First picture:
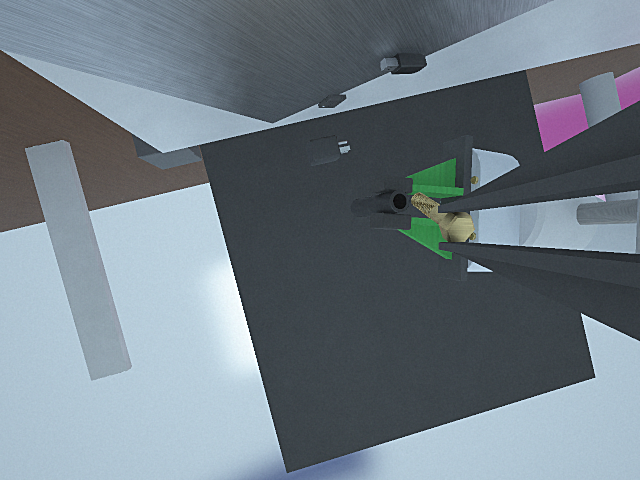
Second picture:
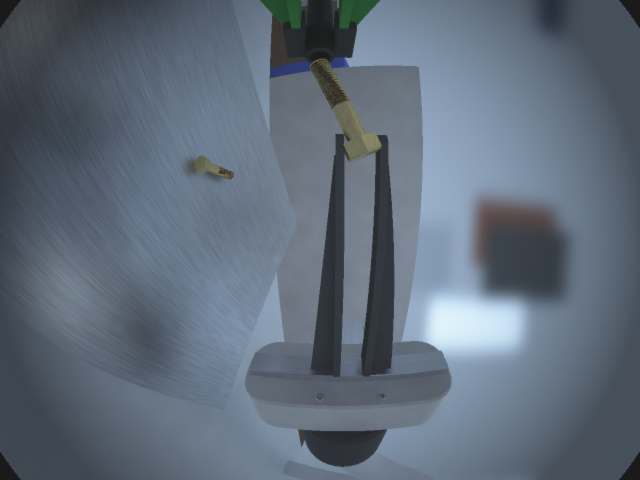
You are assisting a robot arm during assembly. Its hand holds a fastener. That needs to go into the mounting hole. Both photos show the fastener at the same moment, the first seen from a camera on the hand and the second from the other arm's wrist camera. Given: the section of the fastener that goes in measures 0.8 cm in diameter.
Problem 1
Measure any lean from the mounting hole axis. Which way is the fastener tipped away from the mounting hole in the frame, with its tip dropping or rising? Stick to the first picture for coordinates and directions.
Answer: rising
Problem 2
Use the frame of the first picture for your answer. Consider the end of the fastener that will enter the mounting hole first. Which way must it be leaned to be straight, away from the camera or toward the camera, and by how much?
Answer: Toward the camera, 12°
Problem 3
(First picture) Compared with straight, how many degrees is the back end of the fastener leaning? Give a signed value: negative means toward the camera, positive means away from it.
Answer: -12°
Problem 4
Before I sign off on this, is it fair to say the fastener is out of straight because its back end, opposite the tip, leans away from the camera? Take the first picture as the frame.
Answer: No
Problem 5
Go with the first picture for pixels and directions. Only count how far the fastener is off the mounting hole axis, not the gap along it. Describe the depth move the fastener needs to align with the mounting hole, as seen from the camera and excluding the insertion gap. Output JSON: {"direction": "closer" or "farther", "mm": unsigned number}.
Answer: {"direction": "closer", "mm": 6}
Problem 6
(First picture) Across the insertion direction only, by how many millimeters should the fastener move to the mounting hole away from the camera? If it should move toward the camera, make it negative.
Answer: -6 mm
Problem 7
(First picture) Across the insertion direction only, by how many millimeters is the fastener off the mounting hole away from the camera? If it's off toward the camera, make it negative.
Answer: +6 mm
